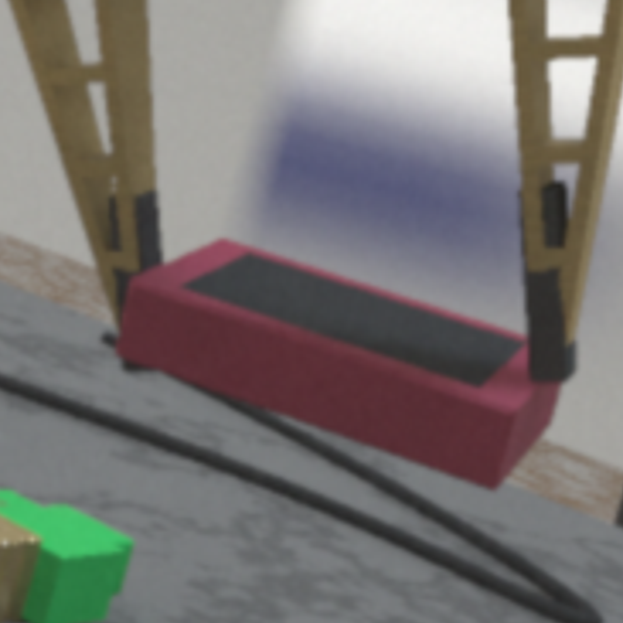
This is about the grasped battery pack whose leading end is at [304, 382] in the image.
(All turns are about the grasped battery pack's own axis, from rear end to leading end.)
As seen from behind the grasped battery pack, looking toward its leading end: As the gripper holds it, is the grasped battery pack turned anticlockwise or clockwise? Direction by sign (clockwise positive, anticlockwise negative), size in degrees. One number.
-18

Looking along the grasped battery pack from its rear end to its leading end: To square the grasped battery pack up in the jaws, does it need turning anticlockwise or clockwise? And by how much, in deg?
18° clockwise

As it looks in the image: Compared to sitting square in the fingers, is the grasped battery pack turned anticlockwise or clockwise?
clockwise

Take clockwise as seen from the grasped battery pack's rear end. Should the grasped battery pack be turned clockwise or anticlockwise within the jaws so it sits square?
clockwise
